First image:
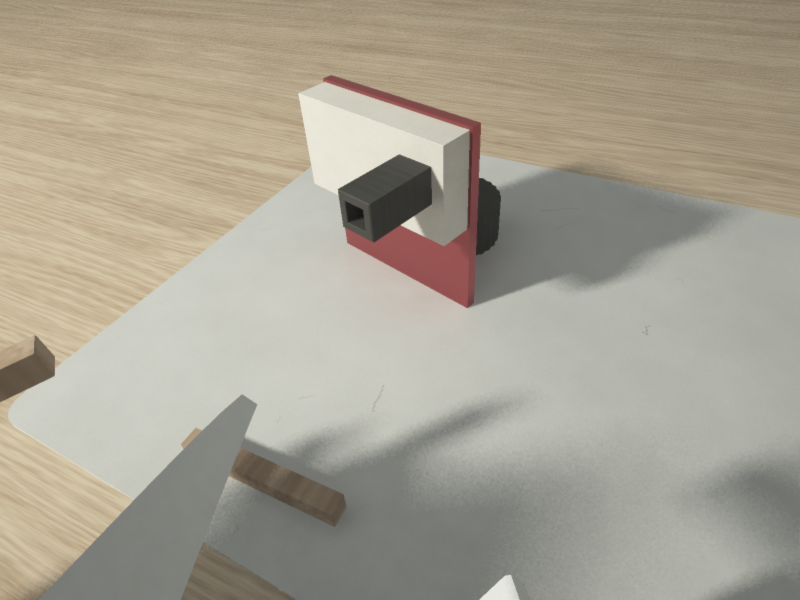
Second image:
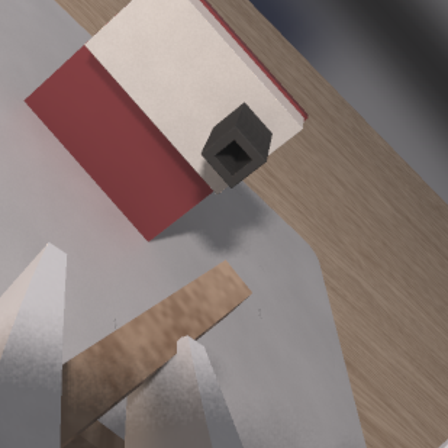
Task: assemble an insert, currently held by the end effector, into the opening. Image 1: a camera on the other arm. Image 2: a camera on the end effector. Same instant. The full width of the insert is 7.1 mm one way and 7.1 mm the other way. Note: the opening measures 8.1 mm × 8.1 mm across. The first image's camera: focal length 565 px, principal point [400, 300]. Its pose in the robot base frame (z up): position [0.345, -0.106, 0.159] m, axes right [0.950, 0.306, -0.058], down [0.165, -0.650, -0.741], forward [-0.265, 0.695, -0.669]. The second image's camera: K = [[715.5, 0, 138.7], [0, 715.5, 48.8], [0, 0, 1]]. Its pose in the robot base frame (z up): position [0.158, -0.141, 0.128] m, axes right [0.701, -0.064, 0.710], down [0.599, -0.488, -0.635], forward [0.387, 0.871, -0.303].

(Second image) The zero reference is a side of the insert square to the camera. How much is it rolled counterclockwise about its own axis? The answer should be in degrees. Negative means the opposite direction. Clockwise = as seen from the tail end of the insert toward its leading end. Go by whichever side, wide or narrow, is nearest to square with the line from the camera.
6

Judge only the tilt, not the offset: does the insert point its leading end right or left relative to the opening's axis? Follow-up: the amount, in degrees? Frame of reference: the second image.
right, 20°

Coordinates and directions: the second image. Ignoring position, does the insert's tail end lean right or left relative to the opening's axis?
left

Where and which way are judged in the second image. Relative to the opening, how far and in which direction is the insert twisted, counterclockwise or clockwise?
It's twisted 7° counterclockwise.

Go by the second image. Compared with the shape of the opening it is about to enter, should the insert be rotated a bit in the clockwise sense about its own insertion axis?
Yes

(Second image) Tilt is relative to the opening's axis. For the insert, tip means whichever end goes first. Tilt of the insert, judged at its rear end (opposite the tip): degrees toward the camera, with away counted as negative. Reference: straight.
4°

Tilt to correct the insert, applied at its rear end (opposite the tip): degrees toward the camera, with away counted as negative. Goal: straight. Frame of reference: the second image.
-4°

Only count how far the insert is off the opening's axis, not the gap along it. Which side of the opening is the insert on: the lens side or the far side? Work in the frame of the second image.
the lens side

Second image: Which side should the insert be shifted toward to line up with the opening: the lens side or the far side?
the far side
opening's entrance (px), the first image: [355, 216]
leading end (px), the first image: [46, 354]
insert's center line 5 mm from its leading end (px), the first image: [22, 366]
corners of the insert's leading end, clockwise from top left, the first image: [36, 334], [55, 356], [56, 375], [35, 352]
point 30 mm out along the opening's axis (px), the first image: [278, 263]
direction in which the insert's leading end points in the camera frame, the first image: [0.86, -0.45, 0.23]
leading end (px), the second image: [227, 287]
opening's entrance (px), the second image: [233, 158]
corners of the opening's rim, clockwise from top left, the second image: [214, 156], [234, 140], [252, 160], [232, 176]
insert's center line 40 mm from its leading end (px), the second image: [95, 382]
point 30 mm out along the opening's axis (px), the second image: [220, 196]
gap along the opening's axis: 90 mm
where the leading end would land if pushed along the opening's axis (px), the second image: [263, 133]
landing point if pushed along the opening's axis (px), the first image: [350, 182]

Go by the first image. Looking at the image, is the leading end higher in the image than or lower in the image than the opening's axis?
higher
